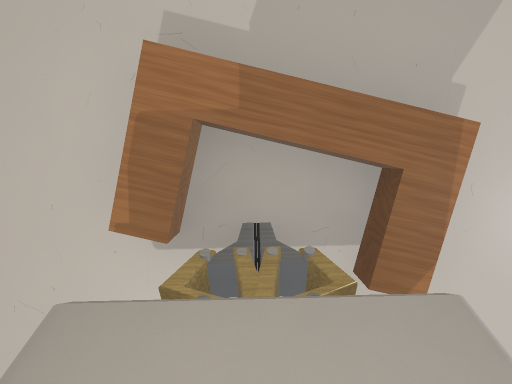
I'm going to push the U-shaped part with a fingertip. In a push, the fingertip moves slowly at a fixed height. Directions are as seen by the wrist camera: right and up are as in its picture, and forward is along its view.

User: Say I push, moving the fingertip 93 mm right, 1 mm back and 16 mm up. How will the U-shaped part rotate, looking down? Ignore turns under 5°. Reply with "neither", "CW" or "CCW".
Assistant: CCW

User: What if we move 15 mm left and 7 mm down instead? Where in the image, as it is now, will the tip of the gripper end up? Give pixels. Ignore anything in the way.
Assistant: (227, 252)

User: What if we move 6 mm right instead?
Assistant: (269, 238)
